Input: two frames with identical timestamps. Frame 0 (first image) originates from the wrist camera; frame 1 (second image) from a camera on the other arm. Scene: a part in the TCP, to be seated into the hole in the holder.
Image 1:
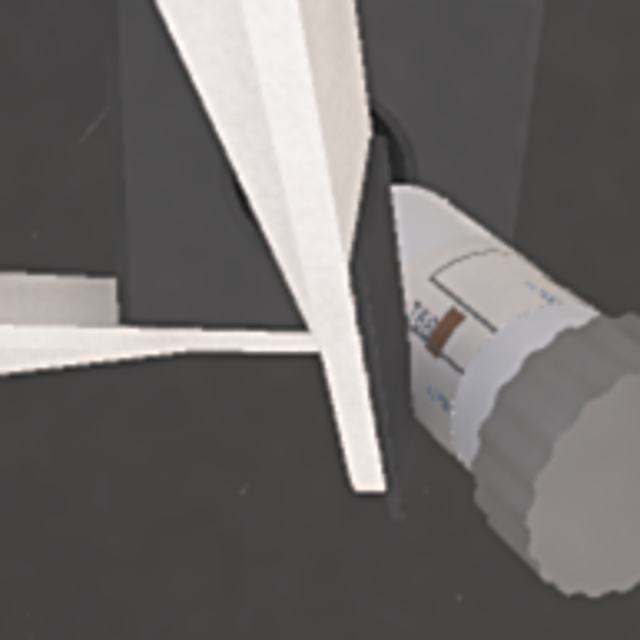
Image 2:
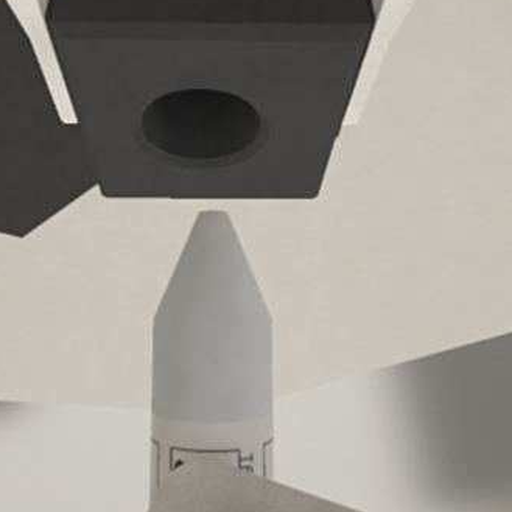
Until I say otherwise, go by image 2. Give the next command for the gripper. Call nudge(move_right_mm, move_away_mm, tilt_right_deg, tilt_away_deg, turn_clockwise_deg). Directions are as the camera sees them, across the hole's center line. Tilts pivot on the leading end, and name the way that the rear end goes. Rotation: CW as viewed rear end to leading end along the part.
nudge(-3.1, 1.9, 0, -22, 0)
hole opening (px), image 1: (321, 180)
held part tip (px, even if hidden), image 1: (320, 212)
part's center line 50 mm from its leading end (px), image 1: (487, 352)
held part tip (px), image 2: (213, 211)
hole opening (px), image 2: (200, 132)
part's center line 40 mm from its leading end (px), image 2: (212, 399)
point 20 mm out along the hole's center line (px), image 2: (199, 203)
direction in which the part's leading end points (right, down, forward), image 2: [0.00, -0.98, 0.18]
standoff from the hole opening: 23.1 mm
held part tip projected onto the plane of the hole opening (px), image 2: (213, 128)
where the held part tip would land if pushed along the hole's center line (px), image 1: (310, 162)
